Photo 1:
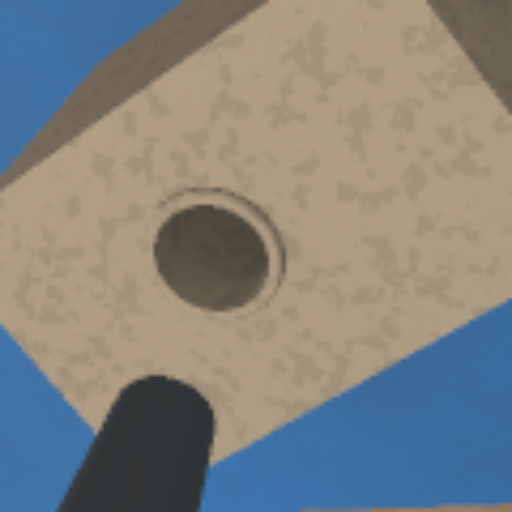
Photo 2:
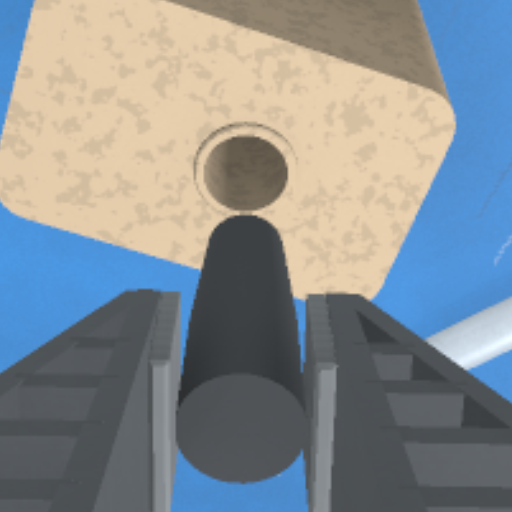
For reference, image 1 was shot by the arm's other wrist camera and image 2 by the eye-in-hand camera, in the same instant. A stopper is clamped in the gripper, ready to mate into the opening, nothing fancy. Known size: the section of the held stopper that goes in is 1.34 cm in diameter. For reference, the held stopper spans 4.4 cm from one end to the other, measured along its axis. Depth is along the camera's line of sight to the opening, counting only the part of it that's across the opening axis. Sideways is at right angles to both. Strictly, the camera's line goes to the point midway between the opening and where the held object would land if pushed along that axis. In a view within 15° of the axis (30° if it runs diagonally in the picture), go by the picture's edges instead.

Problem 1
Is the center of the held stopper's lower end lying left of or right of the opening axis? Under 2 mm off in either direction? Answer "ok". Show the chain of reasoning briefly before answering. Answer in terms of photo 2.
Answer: Tip at (245, 248), opening at (245, 174)
Gap along the axis ≈ 30.0 mm
Pushed straight in, it lands at (247, 153)
Its miss has a component of 1.1 px right
Scale that way ≈ 6.28 px/mm
Offset = 1.1 / 6.28 = 0.2 mm
Final answer: ok
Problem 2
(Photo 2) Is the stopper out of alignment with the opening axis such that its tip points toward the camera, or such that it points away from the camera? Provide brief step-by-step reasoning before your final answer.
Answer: If it were straight, the stopper would be seen about 30° from end-on
It's seen about 26° from end-on
Its tail end leans 30 - 26 = 4° toward the camera, so its tip points away from the camera
Final answer: Away
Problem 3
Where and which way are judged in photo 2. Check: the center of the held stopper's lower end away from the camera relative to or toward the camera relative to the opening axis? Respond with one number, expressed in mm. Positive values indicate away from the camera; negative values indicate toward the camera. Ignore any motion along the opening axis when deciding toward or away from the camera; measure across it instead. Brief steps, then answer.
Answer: Photo 2: tip at (245, 248), opening at (245, 174)
Photo 1: tip at (164, 419), opening at (211, 258)
Let g be the gap along the axis, d the offset away from photo 2's camera, and s the offset to the right in photo 2
s ≈ 0.2 mm
In photo 2 it looks 10.2 mm out along the axis: 0.45 g + 0.89 d = 10.2
In photo 1 it looks 16.3 mm out along the axis: 0.52 g - 0.1 d + 0.85 s = 16.3
Solving: g = 30.3 mm, d = -3.8 mm
Final answer: -3.8
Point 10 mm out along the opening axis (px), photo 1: (187, 300)
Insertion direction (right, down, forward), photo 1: [0.21, -0.52, 0.83]
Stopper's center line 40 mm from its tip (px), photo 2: (241, 407)
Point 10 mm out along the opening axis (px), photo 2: (245, 203)
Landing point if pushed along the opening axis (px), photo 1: (237, 278)
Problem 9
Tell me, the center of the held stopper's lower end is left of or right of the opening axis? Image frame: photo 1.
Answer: Right
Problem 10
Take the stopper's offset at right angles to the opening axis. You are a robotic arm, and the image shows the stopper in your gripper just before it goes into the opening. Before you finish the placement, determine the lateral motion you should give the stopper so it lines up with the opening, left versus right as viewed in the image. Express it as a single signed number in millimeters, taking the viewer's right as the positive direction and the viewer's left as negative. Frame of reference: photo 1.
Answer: -3.7 mm
